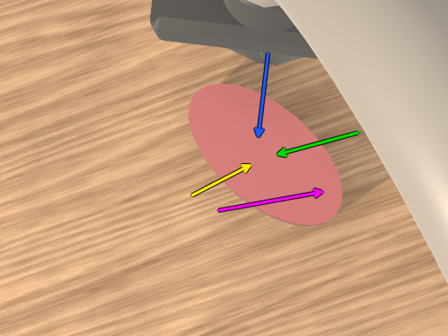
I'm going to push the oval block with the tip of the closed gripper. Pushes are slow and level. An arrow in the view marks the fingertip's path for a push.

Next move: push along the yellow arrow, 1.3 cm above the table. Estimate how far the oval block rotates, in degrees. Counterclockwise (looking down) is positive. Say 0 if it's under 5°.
0
